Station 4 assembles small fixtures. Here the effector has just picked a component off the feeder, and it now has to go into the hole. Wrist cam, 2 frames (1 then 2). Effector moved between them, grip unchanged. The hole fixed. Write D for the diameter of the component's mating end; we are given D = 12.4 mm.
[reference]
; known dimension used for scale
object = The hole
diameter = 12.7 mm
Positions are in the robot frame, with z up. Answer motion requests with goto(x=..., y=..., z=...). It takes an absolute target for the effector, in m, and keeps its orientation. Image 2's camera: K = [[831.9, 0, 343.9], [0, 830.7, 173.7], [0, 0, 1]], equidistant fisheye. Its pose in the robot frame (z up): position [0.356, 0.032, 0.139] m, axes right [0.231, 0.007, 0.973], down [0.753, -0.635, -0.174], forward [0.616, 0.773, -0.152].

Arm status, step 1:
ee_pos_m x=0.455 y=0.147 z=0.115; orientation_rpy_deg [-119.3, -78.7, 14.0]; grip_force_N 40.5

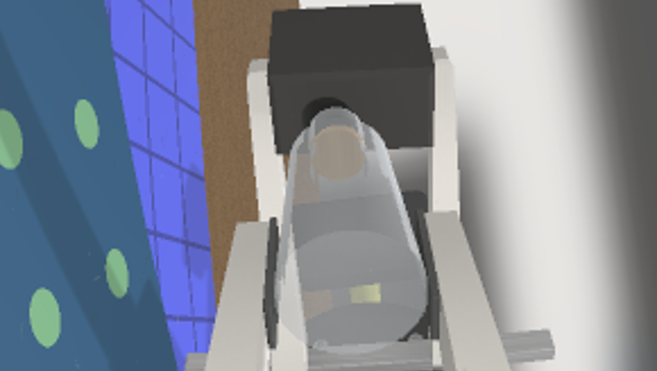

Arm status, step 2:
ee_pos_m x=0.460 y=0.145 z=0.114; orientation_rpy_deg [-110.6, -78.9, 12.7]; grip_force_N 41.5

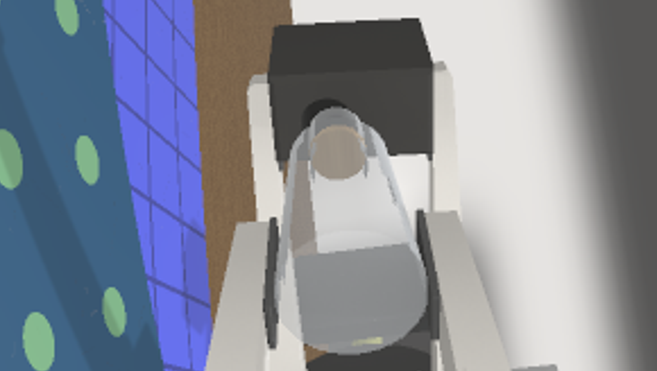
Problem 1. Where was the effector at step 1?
x=0.455 y=0.147 z=0.115
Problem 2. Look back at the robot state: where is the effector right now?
x=0.460 y=0.145 z=0.114
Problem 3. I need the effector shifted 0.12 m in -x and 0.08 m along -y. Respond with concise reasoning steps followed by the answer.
Now at x=0.460 y=0.145 z=0.114
Move by x=-0.120 y=-0.080 z=0.000
x: 0.460 - 0.120 = 0.340
y: 0.145 - 0.080 = 0.065
z: 0.114 + 0.000 = 0.114
So: goto(x=0.340, y=0.065, z=0.114)
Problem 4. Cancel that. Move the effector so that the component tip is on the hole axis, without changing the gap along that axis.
goto(x=0.461, y=0.145, z=0.112)
